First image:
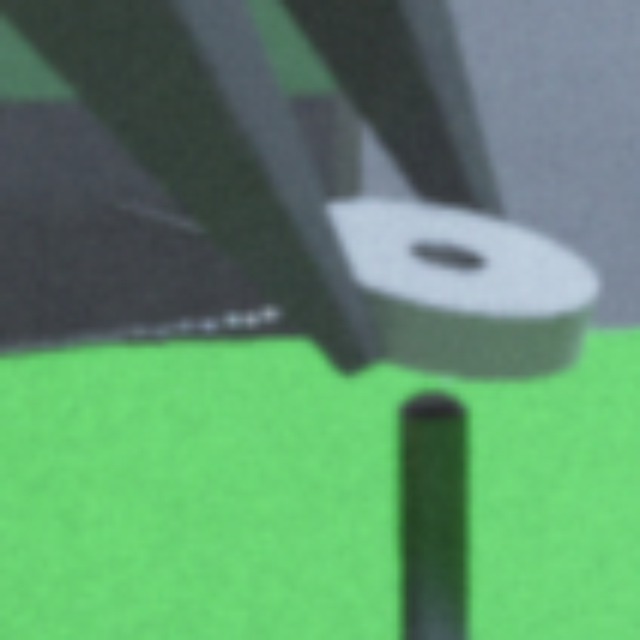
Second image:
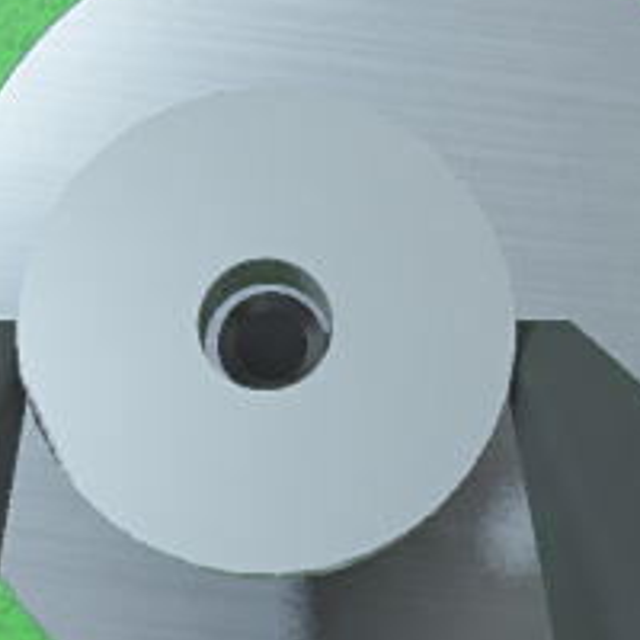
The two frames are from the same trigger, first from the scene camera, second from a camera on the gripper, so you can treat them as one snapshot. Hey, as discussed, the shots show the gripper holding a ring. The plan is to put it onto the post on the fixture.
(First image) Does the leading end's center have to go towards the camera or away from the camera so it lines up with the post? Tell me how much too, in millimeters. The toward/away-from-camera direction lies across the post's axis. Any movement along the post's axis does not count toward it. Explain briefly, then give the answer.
Leading end at (433, 323), post at (432, 396)
Gap along the axis ≈ 10.8 mm
Pushed straight on, it lands at (434, 396)
Its miss has a component of 0.4 px away from the camera
Scale that way ≈ 2.24 px/mm
Offset = 0.4 / 2.24 = 0.2 mm
=> Towards, 0.2 mm
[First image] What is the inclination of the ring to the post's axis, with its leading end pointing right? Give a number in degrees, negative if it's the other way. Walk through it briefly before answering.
Leading end at (433, 323)
10 mm back along its center line: (447, 258)
If it were straight, that would be at (432, 255)
The difference has a component of 14.4 px right
At about 7.24 px/mm, that's 14.4 / 7.24 = 2.0 mm
Its rear end leans asin(2.0 / 10) = 12° that way, so its leading end points left
=> -12
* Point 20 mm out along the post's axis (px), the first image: (431, 261)
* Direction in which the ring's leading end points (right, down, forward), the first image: [-0.22, 0.92, 0.34]
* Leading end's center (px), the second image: (268, 346)
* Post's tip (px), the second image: (271, 345)
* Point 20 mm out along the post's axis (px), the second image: (271, 349)
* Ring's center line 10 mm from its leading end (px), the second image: (265, 324)
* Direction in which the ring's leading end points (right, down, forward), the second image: [-0.02, 0.37, 0.93]
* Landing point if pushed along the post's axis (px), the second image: (268, 344)
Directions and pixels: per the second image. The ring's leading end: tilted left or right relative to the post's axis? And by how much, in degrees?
Right, 2°
